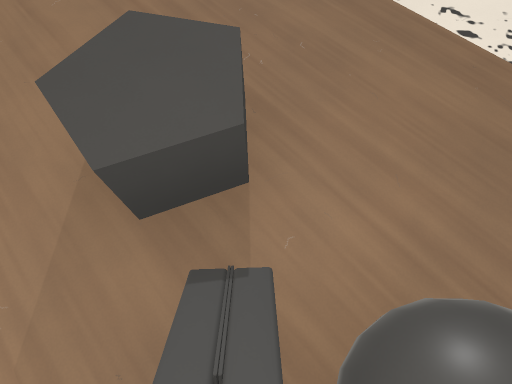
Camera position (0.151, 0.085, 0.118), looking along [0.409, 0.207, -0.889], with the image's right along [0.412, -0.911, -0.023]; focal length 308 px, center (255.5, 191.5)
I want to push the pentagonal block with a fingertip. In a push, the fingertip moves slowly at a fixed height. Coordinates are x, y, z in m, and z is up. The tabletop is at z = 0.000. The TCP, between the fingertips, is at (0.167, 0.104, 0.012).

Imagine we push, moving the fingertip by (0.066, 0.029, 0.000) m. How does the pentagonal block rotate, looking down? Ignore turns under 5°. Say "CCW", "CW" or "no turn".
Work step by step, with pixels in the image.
The push goes from (231, 278) to (239, 113).
In the image, it goes mostly up.
The center of mass is at (164, 112). Projected to the push's height, it's at (169, 124).
The push's line passes right of the center of mass.
Pushing up, right of the center of mass, turns it counterclockwise.
Answer: CCW
